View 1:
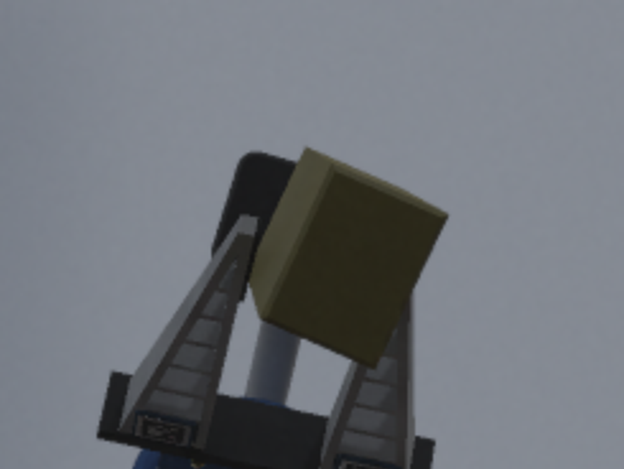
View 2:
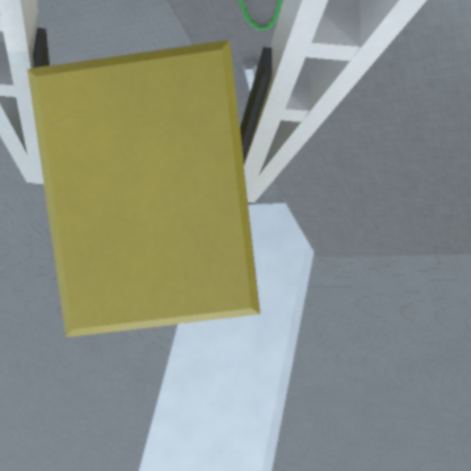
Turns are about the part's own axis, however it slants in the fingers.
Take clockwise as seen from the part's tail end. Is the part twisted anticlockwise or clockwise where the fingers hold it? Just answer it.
anticlockwise
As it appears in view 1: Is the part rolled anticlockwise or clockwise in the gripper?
clockwise
